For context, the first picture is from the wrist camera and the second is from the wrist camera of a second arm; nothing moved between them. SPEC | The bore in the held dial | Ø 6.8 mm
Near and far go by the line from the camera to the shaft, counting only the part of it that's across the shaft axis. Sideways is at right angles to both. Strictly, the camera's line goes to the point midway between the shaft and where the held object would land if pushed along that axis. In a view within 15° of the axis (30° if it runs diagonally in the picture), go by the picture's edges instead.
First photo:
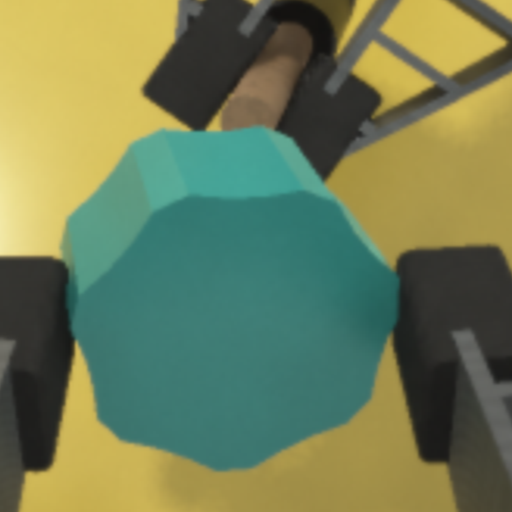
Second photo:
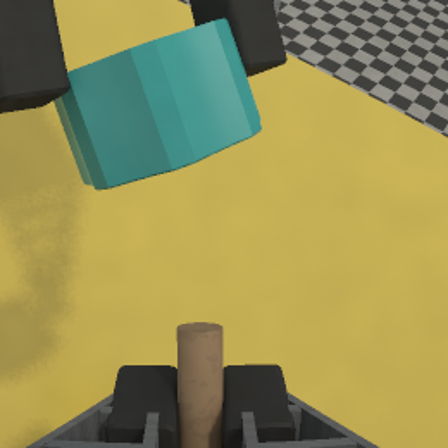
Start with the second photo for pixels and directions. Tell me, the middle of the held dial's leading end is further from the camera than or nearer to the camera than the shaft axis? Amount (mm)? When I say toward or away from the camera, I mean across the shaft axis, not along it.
further, 4 mm

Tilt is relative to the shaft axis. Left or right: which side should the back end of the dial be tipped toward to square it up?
Right

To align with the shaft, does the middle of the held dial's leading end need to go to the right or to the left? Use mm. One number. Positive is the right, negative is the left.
3

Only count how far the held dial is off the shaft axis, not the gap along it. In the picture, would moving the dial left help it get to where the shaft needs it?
No

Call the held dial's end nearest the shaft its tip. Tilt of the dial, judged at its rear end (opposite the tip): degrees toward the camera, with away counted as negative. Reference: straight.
11°

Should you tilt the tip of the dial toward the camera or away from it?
toward
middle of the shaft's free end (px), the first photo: (247, 122)
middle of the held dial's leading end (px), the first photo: (207, 255)
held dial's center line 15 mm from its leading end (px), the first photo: (238, 330)
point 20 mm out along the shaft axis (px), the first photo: (212, 185)
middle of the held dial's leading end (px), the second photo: (174, 154)
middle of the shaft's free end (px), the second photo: (199, 327)
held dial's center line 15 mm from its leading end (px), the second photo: (140, 57)
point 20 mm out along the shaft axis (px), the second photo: (198, 186)
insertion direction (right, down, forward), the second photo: [0.01, 1.00, -0.07]
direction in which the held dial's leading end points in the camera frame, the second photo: [0.33, 0.94, 0.12]
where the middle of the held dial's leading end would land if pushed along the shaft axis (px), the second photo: (176, 320)
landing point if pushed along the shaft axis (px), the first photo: (251, 167)

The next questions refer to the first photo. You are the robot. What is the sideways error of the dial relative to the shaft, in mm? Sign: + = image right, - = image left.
+3 mm

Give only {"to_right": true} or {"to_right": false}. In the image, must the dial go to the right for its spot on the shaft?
{"to_right": false}
